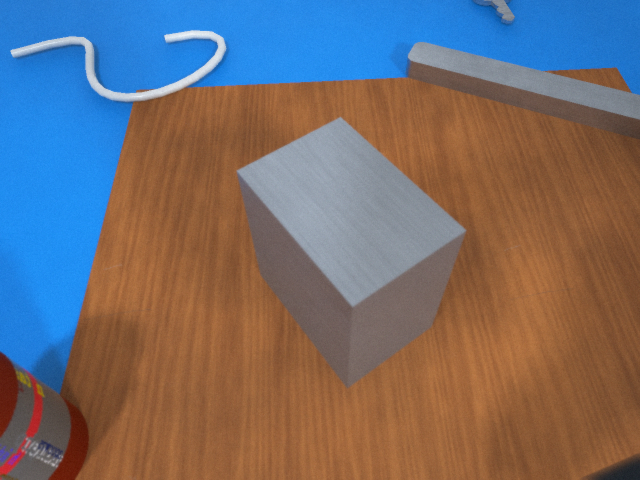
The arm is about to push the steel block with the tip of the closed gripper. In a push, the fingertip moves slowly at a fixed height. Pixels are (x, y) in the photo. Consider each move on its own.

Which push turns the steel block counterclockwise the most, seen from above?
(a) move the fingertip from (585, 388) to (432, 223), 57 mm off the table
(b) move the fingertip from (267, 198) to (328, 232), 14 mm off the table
(a)
